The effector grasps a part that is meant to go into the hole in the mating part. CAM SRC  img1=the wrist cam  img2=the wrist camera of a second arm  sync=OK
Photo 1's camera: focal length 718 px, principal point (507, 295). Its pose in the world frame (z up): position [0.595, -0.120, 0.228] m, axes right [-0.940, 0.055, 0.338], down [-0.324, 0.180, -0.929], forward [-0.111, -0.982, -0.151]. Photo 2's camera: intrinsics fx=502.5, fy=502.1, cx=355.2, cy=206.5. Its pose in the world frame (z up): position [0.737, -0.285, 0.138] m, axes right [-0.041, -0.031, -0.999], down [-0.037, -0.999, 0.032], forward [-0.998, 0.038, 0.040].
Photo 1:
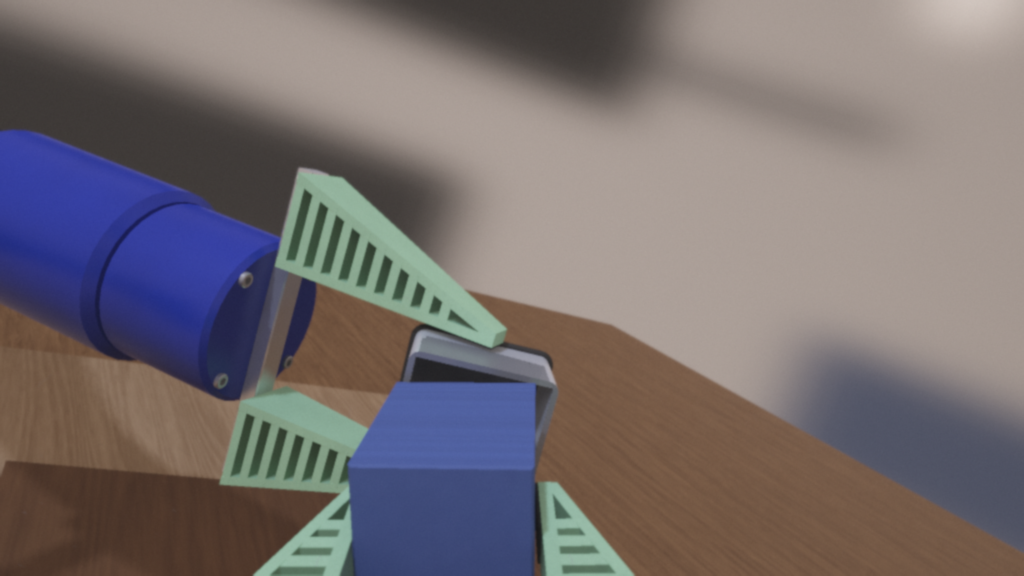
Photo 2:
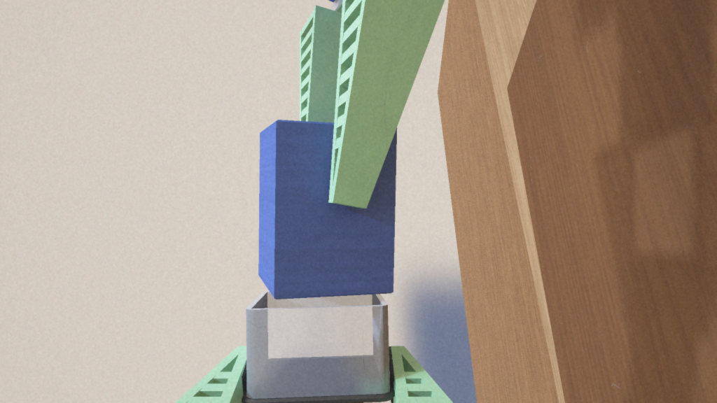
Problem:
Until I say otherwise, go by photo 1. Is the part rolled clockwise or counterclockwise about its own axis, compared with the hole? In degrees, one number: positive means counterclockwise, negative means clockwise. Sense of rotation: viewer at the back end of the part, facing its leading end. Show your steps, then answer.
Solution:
Across its leading end, its midline runs from (401, 446) to (533, 447)
Matched to the hole, that would run from (403, 430) to (530, 463)
So it's rolled about 15° counterclockwise
=> 15
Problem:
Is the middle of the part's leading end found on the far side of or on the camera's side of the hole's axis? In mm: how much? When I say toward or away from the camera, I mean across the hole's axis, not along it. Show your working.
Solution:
Photo 1: leading end at (467, 446), hole at (468, 437)
Photo 2: leading end at (321, 284), hole at (318, 297)
Let g be the gap along the axis, d the offset away from photo 1's camera, and s the offset to the right in photo 1
s ≈ -0.2 mm
In photo 1 it looks 2.4 mm out along the axis: 0.38 g + 0.93 d = 2.4
In photo 2 it looks 4.2 mm out along the axis: 0.99 g + 0.03 d + 0.14 s = 4.2
Solving: g = 4.2 mm, d = 0.8 mm
=> far side, 0.8 mm
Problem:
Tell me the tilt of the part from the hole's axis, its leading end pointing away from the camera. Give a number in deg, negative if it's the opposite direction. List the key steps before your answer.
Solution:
If it were straight, the part would be seen about 23° from end-on
It's seen about 24° from end-on
Its back end leans 24 - 23 = 1° away from the camera, so its leading end points towards the camera
=> -1
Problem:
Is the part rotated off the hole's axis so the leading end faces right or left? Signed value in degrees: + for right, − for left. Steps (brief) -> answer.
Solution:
Leading end at (467, 446)
50 mm back along its center line: (443, 547)
If it were straight, that would be at (466, 544)
The difference has a component of 22.8 px left
At about 4.95 px/mm, that's 22.8 / 4.95 = 4.6 mm
Its back end leans asin(4.6 / 50) = 5° that way, so its leading end points right
=> 5
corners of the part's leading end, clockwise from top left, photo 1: (399, 383), (533, 384), (533, 508), (404, 506)
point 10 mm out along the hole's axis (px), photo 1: (467, 452)
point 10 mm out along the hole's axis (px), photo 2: (318, 267)
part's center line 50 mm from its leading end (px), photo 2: (323, 133)
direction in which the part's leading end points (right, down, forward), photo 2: [-0.02, 1.00, 0.05]
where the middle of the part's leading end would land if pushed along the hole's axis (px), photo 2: (321, 297)
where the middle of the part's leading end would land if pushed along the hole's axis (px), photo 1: (467, 440)
